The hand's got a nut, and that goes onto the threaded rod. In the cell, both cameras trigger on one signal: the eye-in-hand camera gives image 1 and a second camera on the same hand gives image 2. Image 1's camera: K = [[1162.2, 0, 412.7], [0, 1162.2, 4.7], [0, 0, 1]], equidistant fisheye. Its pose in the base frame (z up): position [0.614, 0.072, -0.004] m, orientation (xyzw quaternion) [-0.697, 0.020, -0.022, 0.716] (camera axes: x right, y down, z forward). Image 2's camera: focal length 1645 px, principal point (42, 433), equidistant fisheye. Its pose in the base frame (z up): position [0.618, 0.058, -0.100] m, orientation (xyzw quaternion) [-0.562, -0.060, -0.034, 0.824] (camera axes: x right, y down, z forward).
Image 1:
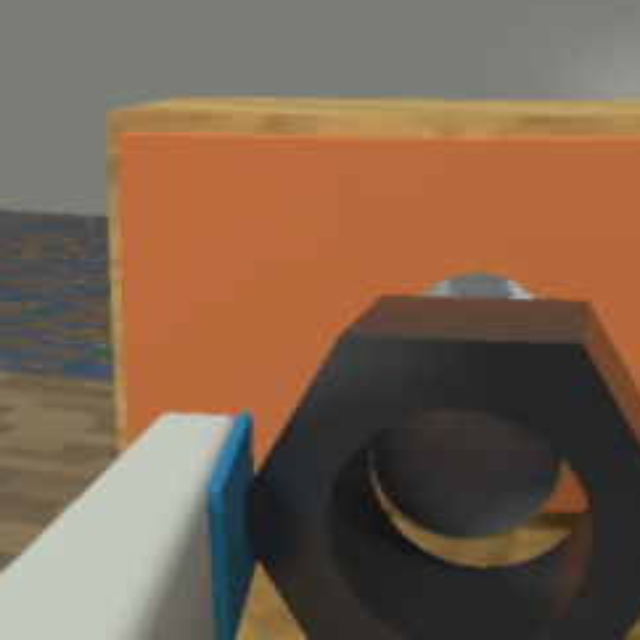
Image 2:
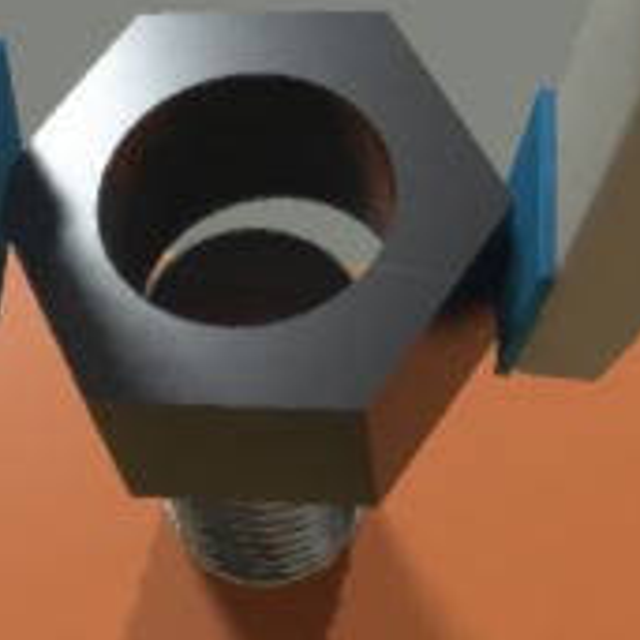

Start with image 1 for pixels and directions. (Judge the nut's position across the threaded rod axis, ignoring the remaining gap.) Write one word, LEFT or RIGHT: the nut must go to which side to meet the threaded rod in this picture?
LEFT

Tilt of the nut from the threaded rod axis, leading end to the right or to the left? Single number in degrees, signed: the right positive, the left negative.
5.5

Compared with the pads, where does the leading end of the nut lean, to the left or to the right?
right

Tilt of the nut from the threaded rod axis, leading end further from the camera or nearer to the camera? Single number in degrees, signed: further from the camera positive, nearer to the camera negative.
1.5
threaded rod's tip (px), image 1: (466, 452)
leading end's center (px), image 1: (482, 465)
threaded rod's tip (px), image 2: (253, 328)
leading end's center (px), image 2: (272, 312)
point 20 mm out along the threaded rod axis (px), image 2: (244, 200)
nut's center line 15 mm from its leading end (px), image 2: (248, 209)
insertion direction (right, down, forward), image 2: [0.15, 0.38, 0.91]
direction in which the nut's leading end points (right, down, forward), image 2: [0.23, 0.41, 0.88]
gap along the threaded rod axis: 3 mm
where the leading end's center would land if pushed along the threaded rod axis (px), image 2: (273, 329)
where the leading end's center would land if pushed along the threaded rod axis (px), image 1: (483, 453)
